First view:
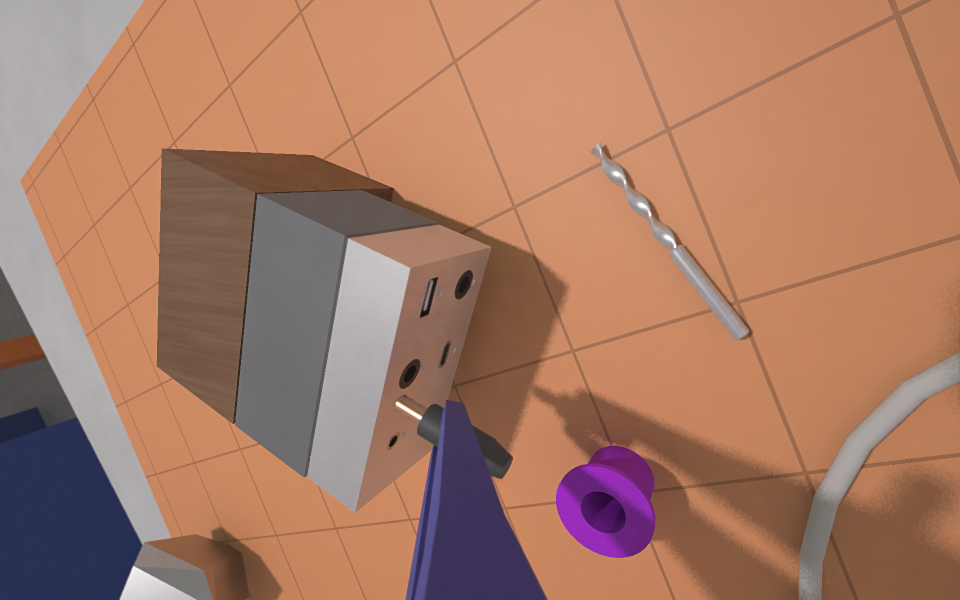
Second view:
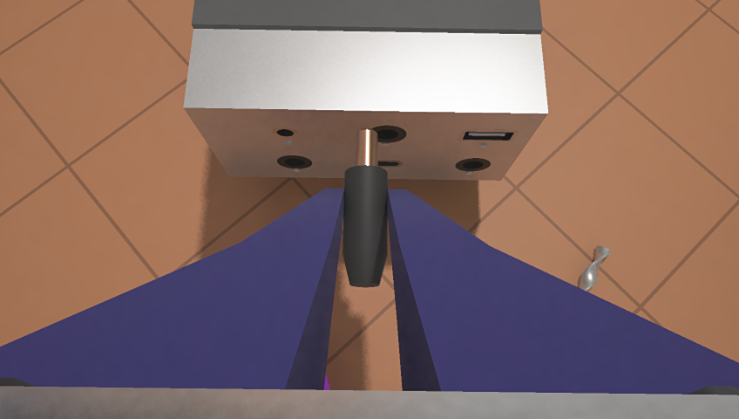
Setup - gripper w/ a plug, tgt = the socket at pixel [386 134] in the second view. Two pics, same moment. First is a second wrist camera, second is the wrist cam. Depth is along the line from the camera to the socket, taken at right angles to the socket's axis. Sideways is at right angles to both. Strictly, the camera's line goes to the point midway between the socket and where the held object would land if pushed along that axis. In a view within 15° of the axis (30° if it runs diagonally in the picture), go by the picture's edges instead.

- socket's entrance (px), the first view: (409, 373)
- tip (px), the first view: (398, 401)
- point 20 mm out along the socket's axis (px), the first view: (462, 404)
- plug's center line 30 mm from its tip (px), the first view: (482, 452)
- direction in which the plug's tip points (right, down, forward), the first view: [-0.84, -0.40, 0.38]
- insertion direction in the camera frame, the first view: [-0.84, -0.40, 0.38]
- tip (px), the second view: (366, 131)
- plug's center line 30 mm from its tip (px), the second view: (365, 250)
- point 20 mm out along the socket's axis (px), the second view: (386, 207)
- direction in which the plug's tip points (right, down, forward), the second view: [0.01, -0.95, 0.30]
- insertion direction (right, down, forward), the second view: [0.01, -0.95, 0.30]
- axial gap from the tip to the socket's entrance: 3.0 mm
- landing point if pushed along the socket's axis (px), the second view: (366, 120)
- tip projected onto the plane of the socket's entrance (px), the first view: (391, 396)

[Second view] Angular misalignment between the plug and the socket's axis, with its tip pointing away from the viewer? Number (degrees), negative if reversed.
0

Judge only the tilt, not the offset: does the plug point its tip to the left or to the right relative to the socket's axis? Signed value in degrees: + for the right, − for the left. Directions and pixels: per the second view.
0

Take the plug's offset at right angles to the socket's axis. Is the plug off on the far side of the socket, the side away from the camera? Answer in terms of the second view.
No

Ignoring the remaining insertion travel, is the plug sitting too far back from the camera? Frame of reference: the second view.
No.
